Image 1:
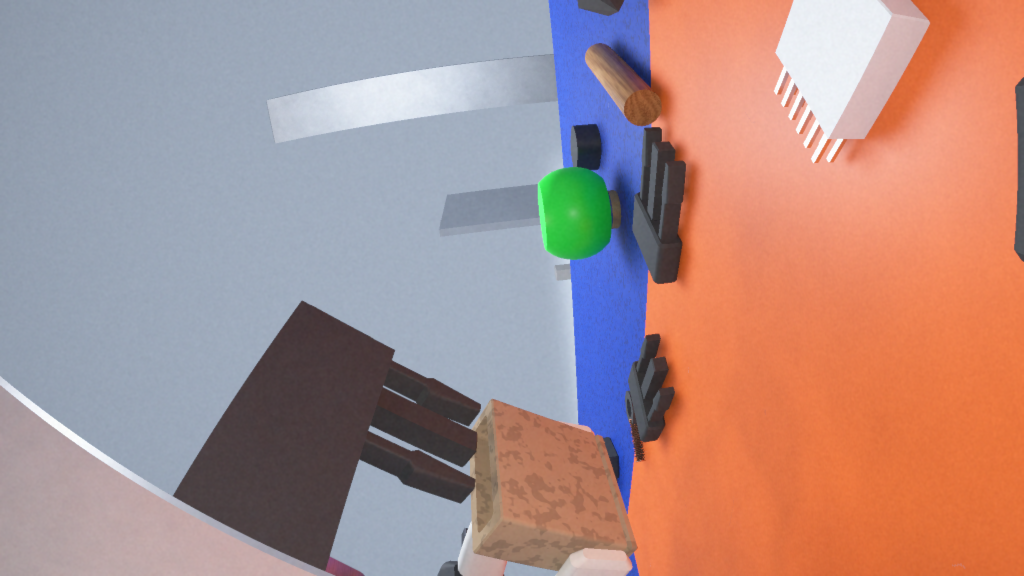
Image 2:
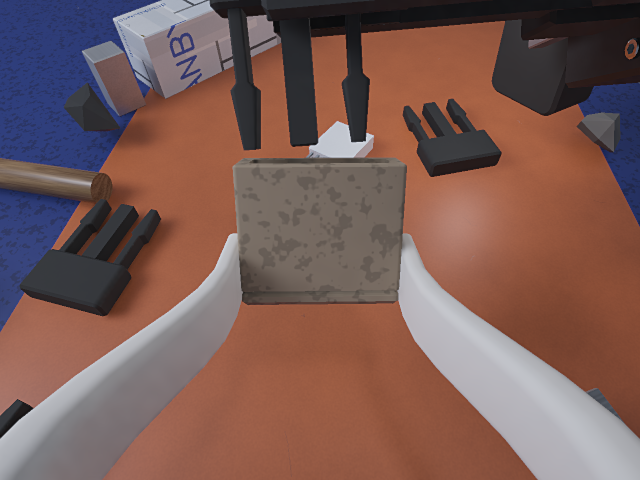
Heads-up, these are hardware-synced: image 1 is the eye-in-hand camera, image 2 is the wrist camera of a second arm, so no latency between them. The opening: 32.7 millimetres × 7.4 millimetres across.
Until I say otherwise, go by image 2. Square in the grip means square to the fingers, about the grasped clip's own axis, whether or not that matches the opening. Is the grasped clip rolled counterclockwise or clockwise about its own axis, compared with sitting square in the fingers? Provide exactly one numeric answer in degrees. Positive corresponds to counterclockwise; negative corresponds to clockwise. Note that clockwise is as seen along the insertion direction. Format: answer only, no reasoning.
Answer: 0
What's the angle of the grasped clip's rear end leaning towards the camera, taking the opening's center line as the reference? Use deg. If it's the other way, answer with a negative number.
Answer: -4
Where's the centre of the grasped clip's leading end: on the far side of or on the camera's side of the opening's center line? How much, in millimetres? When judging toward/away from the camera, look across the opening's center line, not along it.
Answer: far side, 1.6 mm
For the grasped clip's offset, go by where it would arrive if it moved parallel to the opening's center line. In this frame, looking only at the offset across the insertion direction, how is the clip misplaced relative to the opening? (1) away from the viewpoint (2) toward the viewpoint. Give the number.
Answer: 1
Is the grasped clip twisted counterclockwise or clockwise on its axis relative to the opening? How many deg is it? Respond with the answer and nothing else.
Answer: clockwise, 2°
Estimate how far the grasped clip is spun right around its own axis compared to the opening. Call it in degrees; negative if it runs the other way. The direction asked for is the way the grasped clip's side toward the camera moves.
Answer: -2
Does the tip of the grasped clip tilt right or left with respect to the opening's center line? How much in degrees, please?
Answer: right, 4°
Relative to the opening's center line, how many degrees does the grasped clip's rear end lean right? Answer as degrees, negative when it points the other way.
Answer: -4
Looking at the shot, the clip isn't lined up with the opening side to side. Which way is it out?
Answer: Left
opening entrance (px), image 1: (482, 469)
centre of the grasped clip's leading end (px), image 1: (471, 450)
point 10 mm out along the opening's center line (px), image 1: (441, 456)
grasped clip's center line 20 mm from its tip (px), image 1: (392, 413)
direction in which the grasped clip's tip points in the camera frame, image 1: [0.85, 0.47, 0.23]
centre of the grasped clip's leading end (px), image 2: (305, 145)
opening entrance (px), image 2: (319, 161)
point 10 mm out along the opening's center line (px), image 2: (319, 117)
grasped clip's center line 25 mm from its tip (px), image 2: (295, 30)
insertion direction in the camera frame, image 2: [0.00, 0.95, 0.32]
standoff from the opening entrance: 3.4 mm
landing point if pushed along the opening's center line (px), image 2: (305, 160)
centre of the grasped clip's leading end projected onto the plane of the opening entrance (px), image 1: (484, 454)
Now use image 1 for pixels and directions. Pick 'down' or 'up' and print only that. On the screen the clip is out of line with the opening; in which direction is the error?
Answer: up
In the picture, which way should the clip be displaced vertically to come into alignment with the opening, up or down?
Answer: Down
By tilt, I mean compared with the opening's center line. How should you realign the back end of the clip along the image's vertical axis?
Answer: Tilt it down
